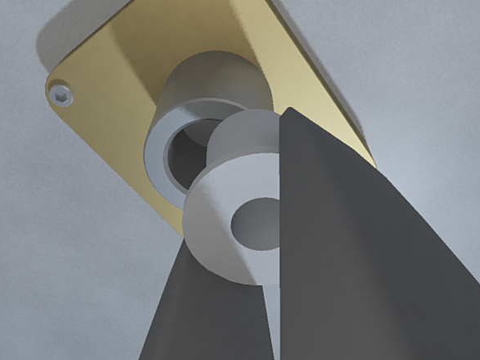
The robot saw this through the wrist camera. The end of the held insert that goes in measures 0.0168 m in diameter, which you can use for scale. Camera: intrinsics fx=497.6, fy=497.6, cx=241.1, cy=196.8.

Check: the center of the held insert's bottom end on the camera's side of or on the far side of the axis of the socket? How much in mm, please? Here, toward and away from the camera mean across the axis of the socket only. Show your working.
Leading end at (255, 153), socket at (211, 162)
Gap along the axis ≈ 9.9 mm
Pushed straight in, it lands at (254, 128)
Its miss has a component of 36.2 px towards the camera
Scale that way ≈ 4.55 px/mm
Offset = 36.2 / 4.55 = 8.0 mm
=> 8.0 mm to the camera's side
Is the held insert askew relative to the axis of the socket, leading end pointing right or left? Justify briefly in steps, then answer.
Leading end at (255, 153)
20 mm back along its center line: (263, 221)
If it were straight, that would be at (257, 223)
The difference has a component of 5.7 px right
At about 7.11 px/mm, that's 5.7 / 7.11 = 0.8 mm
Its tail end leans asin(0.8 / 20) = 2° that way, so its leading end points left
=> left
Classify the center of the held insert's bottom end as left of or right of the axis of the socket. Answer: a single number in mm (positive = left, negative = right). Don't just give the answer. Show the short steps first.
Leading end at (255, 153), socket at (211, 162)
Gap along the axis ≈ 9.9 mm
Pushed straight in, it lands at (254, 128)
Its miss has a component of 41.6 px right
Scale that way ≈ 5.14 px/mm
Offset = 41.6 / 5.14 = 8.1 mm
=> -8.1
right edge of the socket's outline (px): (255, 164)
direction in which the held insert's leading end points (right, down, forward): [-0.03, -0.55, 0.84]
